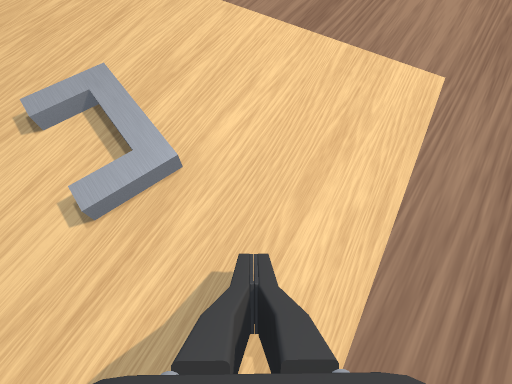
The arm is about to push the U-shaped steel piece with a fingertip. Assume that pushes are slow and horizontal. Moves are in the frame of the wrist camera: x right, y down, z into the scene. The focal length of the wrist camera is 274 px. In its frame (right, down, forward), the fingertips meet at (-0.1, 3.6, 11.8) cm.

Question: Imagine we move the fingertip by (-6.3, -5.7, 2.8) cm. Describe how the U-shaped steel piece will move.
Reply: It slides along with almost no turn.
